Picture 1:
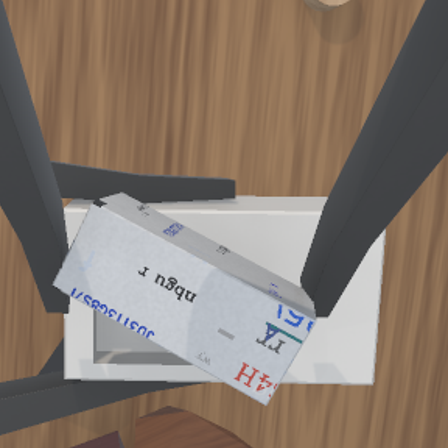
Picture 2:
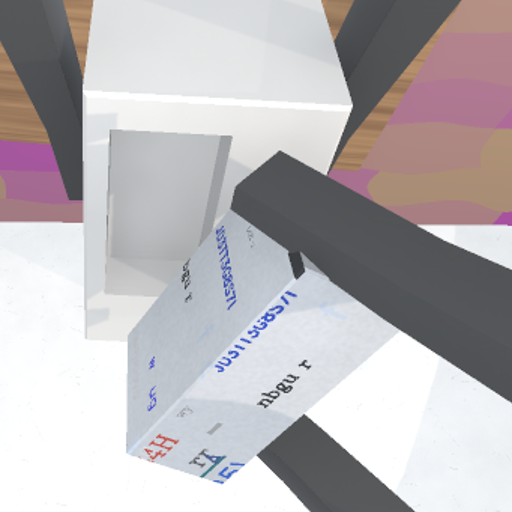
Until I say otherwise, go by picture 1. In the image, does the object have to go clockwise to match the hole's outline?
No.
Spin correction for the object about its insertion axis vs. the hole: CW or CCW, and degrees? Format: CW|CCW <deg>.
CCW 26
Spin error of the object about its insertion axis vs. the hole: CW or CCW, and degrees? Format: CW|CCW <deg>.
CW 26
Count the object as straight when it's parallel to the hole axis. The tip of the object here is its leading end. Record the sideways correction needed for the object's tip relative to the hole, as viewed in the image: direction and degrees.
Left, 11°
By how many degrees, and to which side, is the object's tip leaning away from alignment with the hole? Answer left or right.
11 degrees, right
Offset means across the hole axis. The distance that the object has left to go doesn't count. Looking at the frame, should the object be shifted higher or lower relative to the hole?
Lower
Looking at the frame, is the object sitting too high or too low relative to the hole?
Too high
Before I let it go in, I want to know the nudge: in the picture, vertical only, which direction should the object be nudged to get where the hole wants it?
Down
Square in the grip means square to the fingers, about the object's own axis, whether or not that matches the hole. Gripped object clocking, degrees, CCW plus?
-26°
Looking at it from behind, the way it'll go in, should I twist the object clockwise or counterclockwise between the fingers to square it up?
counterclockwise
